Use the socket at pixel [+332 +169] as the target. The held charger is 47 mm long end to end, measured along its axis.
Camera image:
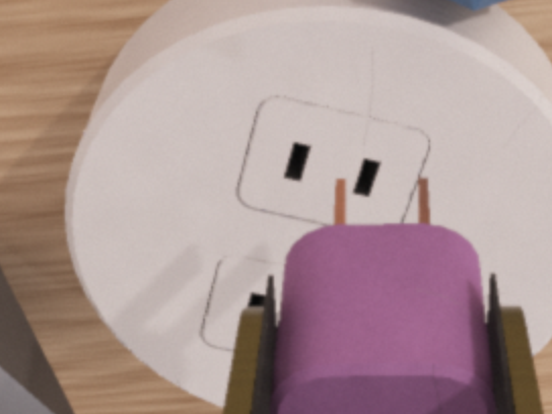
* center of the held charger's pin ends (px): (381, 192)
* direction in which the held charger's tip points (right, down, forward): [-0.01, -0.60, 0.80]
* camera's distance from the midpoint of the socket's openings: 19.9 cm
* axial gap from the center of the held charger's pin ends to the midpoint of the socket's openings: 22.2 mm
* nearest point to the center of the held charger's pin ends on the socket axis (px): (327, 247)
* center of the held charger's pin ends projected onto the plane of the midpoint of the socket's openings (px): (381, 117)
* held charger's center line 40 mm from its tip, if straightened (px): (383, 376)
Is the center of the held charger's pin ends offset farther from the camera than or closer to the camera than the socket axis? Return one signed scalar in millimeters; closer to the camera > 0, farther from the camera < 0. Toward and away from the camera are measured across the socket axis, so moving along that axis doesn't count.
11.2
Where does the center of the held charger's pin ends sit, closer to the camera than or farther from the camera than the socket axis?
closer
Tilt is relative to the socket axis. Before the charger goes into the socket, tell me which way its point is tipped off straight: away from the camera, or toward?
Toward
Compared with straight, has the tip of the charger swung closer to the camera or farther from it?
closer
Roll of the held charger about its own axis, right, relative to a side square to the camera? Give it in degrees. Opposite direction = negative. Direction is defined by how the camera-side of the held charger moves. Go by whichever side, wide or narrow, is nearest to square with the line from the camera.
0
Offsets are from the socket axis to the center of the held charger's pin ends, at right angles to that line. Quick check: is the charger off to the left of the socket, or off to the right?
It's off to the right.
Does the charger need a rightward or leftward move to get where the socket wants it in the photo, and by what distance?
Leftward, 8.4 mm
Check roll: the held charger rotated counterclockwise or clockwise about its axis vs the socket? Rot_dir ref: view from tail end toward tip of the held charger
counterclockwise
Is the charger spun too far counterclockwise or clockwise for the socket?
Counterclockwise
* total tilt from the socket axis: 2°
